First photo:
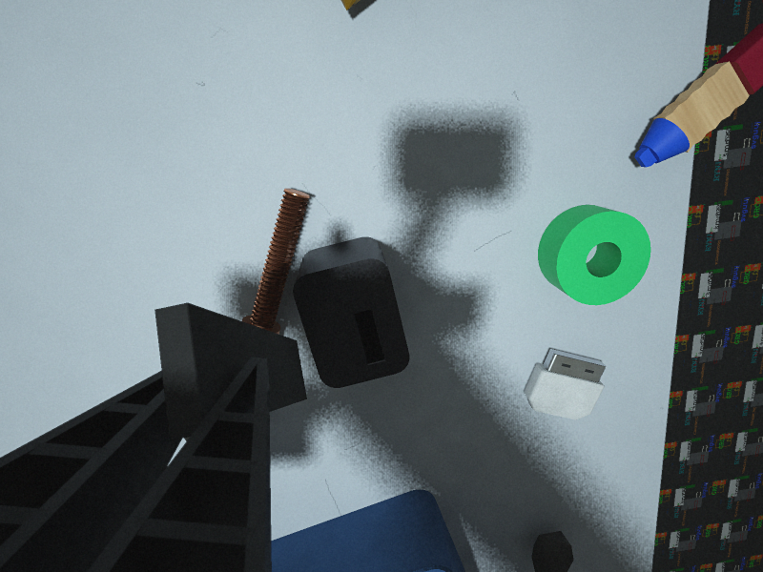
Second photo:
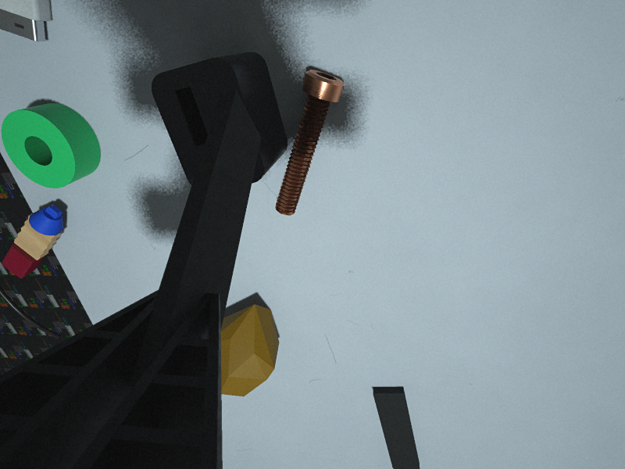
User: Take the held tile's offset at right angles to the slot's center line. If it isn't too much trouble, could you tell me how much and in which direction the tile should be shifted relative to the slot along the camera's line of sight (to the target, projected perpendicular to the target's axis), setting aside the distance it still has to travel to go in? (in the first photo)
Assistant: 6.7 mm toward the camera
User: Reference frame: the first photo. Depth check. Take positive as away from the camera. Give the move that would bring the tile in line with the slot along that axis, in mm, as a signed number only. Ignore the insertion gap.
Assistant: -6.7
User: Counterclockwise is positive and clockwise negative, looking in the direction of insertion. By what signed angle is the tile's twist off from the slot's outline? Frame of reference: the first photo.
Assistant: -2°
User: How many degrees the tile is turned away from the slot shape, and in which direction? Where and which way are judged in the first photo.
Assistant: 2° clockwise
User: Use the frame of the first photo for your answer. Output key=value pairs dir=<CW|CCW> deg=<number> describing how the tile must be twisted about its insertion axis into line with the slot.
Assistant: dir=CCW deg=2
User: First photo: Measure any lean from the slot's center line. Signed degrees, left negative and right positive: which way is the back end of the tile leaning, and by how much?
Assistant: -7°
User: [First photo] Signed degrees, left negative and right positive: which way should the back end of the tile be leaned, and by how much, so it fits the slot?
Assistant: +7°
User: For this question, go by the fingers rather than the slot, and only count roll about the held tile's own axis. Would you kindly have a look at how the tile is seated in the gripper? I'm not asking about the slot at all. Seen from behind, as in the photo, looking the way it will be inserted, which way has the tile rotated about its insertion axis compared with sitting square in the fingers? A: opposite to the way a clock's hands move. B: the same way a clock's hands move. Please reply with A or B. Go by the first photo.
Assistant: A
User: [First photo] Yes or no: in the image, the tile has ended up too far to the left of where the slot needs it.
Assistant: Yes
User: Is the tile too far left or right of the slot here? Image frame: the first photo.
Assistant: left
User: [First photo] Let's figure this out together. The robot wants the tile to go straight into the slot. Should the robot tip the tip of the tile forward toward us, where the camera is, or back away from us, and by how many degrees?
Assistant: Forward toward us, 29 degrees.
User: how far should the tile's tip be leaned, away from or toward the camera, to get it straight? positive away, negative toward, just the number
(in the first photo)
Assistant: -29°
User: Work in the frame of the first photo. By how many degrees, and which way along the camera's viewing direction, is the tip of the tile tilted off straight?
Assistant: 29° away from the camera
